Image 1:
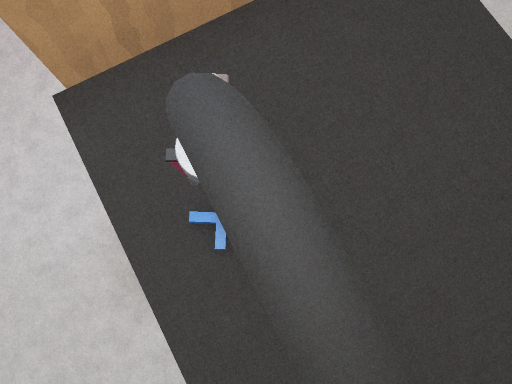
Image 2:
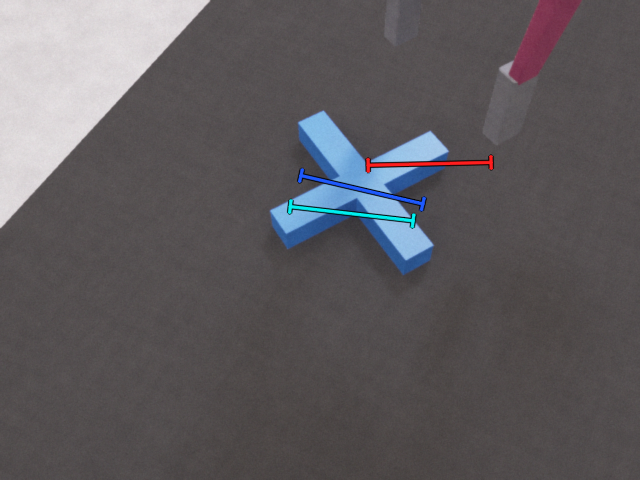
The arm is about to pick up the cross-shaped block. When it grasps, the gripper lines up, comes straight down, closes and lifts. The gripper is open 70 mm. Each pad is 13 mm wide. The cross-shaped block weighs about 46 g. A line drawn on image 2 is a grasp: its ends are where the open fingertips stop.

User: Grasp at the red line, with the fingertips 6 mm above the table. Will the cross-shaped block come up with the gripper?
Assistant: No
